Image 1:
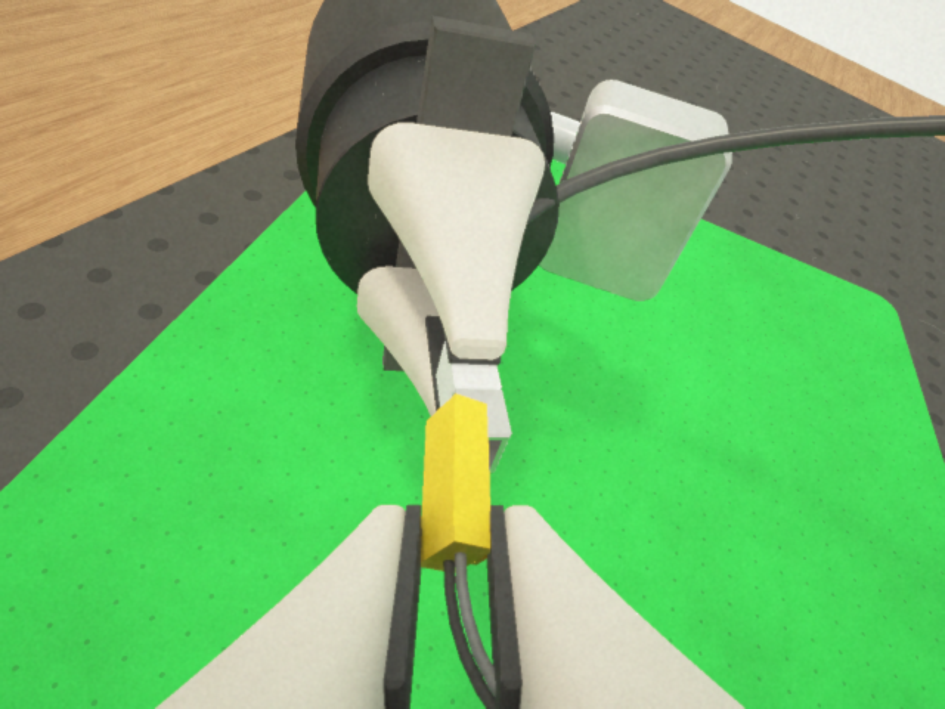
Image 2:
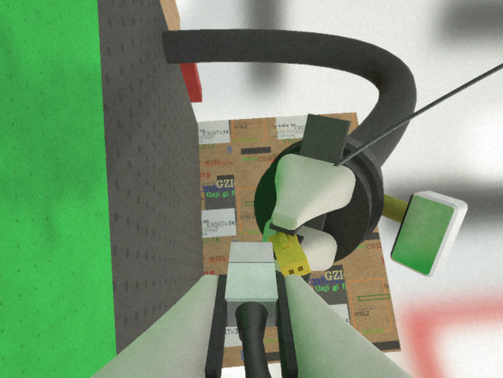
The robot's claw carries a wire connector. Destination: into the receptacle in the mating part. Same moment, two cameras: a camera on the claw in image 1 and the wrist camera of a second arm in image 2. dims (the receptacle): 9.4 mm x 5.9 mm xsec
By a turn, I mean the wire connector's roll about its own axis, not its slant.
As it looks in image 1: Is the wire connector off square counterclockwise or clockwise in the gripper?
clockwise
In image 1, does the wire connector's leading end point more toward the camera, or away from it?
away
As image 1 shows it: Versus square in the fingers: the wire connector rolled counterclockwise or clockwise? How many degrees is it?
clockwise, 29°
